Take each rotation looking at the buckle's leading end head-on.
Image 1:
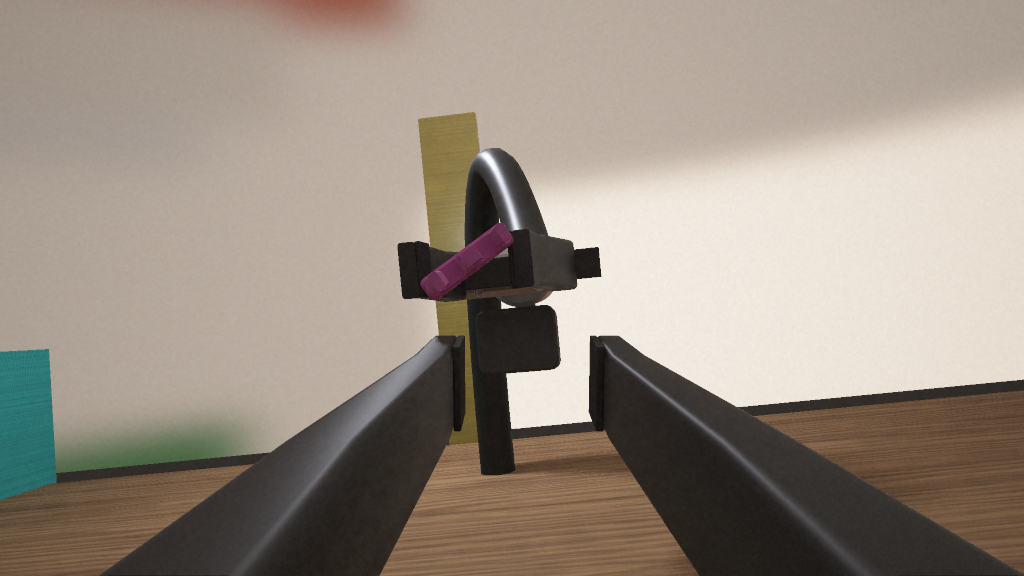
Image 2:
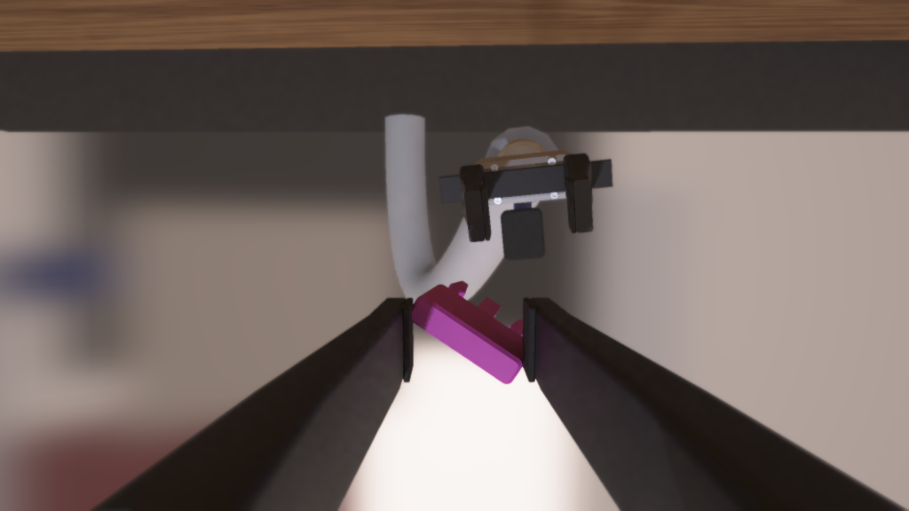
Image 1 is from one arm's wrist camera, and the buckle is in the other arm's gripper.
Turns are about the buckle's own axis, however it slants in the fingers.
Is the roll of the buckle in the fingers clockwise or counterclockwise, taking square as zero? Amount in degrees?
Counterclockwise, 31°

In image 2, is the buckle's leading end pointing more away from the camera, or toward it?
Away
